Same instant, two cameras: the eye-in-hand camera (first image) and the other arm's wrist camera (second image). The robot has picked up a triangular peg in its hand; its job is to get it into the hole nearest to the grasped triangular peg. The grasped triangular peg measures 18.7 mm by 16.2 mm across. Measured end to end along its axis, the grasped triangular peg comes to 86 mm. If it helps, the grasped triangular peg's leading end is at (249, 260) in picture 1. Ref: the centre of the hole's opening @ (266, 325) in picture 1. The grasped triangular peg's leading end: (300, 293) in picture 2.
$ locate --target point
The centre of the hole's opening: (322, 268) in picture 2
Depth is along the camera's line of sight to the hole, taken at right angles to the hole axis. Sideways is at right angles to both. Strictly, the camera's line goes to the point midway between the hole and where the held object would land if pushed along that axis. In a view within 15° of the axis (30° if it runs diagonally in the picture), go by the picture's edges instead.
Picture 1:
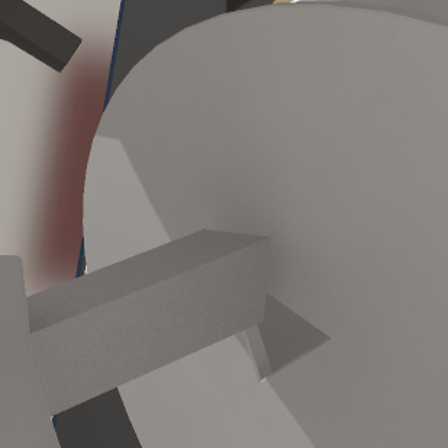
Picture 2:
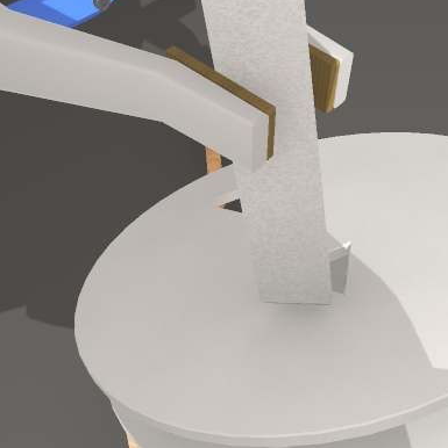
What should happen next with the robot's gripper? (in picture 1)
Swing the triangular peg's back end 5.8° nearer to the camera, pivoting on its tip. Twist it 27.6° clockwise, as seen from its back end. Shift the triangular peg 10.9 mm toward the bottom of the picture and 8.3 mm further from the camera. Then slide it straight in.
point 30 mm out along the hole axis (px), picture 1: (132, 390)
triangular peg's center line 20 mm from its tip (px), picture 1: (153, 299)
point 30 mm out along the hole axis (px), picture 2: (299, 169)
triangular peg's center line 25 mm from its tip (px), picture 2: (288, 207)
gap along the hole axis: 2.2 mm
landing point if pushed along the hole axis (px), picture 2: (302, 300)
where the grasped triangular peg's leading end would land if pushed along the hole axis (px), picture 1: (258, 256)
